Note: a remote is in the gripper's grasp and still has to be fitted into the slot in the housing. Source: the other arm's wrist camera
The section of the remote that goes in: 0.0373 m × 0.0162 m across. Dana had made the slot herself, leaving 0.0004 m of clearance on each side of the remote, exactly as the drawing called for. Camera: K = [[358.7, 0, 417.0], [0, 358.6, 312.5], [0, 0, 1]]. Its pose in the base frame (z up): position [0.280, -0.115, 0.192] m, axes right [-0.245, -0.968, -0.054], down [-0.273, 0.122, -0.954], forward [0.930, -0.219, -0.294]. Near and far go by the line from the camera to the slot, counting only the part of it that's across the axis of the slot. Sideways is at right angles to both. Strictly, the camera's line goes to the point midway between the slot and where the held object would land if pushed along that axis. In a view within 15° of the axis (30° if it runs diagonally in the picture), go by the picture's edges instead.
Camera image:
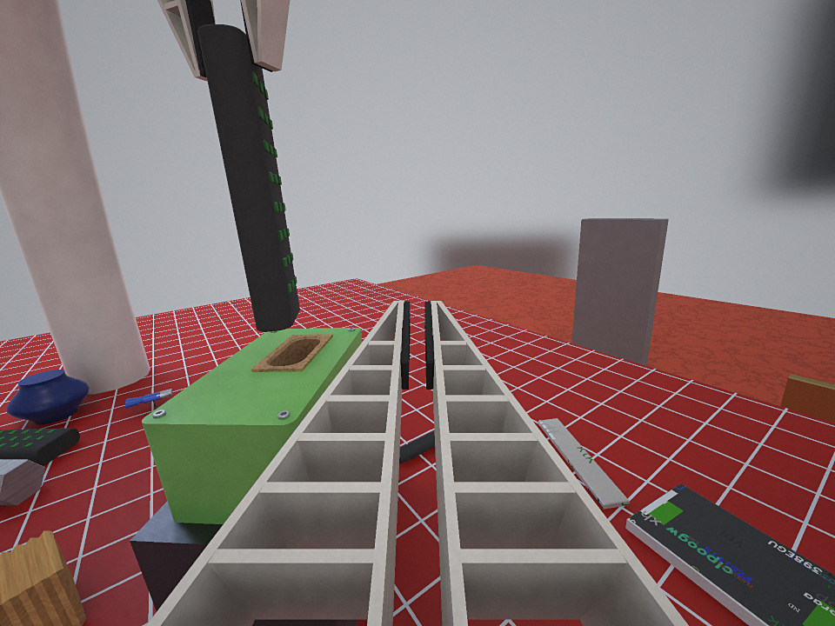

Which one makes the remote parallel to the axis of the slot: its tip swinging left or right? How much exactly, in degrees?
0°
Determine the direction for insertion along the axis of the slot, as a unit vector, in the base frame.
[0.00, 0.00, -1.00]
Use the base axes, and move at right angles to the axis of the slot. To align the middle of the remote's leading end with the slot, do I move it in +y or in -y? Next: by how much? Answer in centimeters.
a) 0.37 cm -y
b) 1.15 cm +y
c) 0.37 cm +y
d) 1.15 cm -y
a
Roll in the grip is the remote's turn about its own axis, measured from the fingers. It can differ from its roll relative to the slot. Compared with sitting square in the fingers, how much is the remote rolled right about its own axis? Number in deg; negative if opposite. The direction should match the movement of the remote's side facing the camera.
30
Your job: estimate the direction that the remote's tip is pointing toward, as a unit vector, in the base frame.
[0.00, 0.00, -1.00]
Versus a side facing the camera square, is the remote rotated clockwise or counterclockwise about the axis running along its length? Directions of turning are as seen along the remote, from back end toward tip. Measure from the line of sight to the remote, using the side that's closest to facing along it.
Clockwise
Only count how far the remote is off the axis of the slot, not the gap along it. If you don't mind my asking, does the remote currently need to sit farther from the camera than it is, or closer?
farther
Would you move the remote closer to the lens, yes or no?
No
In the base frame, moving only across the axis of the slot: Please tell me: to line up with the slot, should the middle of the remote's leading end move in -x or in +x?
+x
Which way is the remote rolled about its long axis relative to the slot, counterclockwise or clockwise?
Counterclockwise
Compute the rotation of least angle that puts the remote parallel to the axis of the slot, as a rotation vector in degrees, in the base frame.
[0, 0, 0]
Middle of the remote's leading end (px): (280, 319)
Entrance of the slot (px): (296, 349)
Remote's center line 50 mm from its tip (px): (261, 214)
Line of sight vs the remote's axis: 74°
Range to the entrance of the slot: 20.8 cm
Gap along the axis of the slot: 2.16 cm
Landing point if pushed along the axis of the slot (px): (287, 359)
